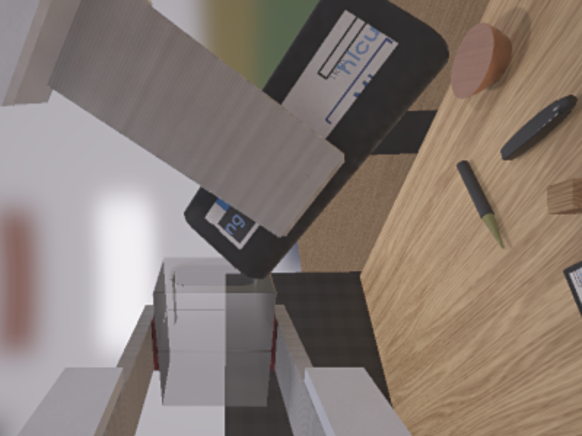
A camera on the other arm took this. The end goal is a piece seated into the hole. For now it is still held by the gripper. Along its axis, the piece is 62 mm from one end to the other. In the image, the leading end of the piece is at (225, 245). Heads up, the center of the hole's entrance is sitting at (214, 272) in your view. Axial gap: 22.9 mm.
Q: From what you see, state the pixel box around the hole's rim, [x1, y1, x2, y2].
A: [171, 262, 256, 284]
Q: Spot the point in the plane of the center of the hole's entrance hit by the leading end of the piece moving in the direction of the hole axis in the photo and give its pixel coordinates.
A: (224, 314)
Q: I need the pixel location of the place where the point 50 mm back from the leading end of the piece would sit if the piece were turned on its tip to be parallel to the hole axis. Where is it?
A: (228, 32)
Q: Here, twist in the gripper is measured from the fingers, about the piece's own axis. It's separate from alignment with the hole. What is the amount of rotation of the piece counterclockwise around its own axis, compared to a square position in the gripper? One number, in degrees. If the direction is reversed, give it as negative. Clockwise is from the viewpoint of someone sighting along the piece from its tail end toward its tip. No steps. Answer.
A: -30.1
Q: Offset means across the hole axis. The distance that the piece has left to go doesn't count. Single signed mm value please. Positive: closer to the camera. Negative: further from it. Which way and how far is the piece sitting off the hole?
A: 28.8
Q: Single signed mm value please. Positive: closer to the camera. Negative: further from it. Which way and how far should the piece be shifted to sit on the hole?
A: -28.8
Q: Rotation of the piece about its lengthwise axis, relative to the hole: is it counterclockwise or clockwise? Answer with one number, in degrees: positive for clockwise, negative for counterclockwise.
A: 31.0
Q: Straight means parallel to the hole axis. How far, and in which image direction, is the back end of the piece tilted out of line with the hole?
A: 33.2° to the right
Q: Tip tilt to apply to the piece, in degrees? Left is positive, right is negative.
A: -33.2°
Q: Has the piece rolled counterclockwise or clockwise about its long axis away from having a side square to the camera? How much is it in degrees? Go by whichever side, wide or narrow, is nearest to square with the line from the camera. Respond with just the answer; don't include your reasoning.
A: Clockwise, 16.1°
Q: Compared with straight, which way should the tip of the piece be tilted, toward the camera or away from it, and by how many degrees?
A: Toward the camera, 3.2°
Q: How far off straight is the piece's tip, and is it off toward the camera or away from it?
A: 3.2°, away from the camera
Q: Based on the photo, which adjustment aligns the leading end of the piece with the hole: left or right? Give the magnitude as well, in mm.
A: Left, 3.4 mm
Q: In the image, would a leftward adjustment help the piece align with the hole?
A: Yes
